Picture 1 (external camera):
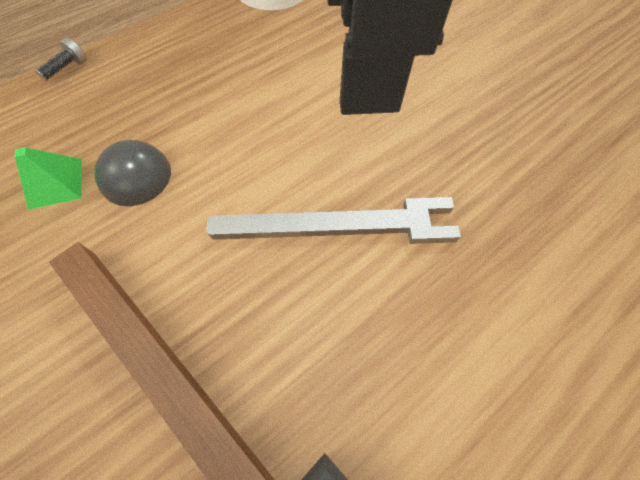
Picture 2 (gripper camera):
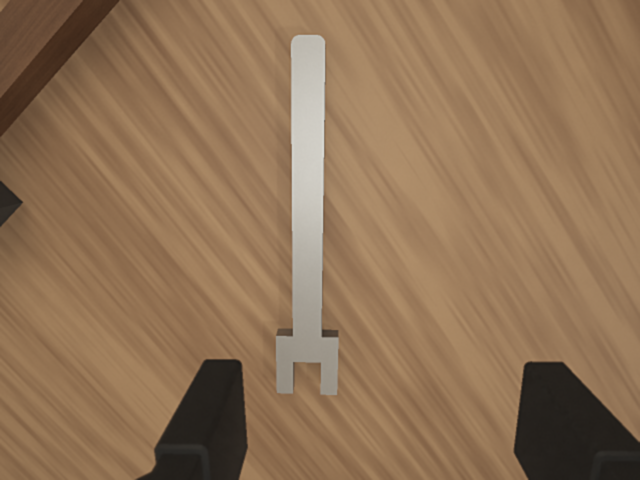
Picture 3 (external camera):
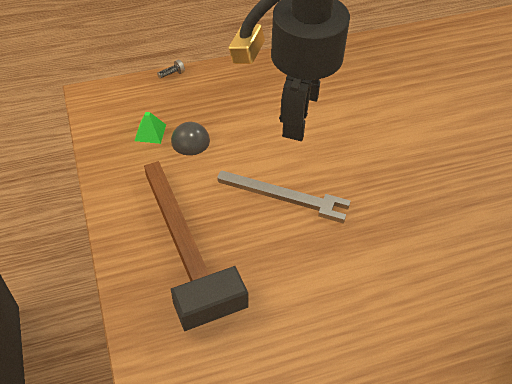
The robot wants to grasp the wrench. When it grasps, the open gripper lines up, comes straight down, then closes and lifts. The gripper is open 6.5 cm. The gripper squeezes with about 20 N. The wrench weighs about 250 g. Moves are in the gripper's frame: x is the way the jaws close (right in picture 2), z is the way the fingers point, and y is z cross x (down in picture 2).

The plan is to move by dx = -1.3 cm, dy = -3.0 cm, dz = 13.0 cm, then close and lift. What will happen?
It's held firmly, and lifts cleanly.

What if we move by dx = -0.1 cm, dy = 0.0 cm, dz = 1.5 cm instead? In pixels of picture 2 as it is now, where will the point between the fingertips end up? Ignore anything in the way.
(371, 372)

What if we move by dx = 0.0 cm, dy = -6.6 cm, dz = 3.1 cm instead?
(374, 122)

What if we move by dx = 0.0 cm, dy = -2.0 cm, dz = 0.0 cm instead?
(381, 332)

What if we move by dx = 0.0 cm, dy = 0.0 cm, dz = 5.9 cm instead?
(364, 306)

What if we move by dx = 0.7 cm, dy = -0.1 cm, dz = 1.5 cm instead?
(401, 369)
